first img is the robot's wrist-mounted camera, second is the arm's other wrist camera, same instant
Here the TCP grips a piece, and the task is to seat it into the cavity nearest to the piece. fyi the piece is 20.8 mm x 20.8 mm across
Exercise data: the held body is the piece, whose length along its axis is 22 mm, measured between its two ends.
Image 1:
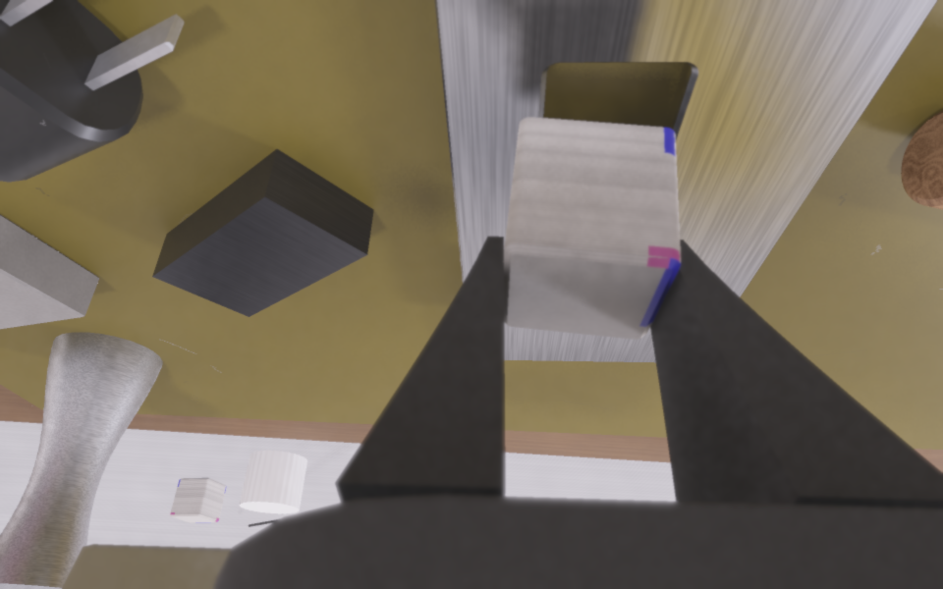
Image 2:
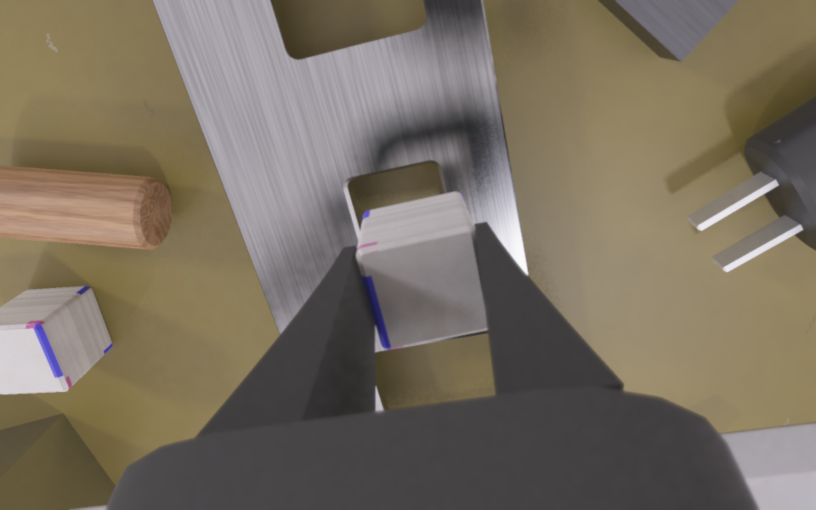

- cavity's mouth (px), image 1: (610, 120)
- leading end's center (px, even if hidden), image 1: (587, 169)
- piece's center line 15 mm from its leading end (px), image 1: (583, 253)
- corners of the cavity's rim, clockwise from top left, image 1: (547, 66), (695, 66), (662, 165), (539, 165)
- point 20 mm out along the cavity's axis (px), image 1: (620, 220)
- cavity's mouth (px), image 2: (401, 216)
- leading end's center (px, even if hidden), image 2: (421, 245)
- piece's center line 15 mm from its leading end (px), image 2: (424, 275)
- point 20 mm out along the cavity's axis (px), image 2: (393, 250)
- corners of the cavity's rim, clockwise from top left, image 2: (344, 182), (436, 162), (456, 249), (369, 265)
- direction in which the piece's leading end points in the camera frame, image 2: [-0.02, -0.38, 0.92]
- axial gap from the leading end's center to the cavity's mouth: 13.0 mm
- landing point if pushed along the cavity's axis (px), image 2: (424, 224)
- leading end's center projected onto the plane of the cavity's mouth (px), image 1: (583, 106)
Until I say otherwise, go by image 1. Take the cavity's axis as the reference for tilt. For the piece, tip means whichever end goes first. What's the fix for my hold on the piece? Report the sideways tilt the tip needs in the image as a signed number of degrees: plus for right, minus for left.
-5.1°
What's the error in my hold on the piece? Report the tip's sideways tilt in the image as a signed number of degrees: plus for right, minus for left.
5.1°
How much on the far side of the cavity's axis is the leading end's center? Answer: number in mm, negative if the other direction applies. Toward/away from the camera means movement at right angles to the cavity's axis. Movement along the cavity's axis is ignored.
-3.9
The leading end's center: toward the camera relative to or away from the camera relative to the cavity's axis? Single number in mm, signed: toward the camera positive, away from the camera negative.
3.9
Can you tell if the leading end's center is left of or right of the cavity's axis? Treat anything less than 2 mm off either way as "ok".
left
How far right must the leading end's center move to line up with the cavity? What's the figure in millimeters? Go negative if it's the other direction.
4.0
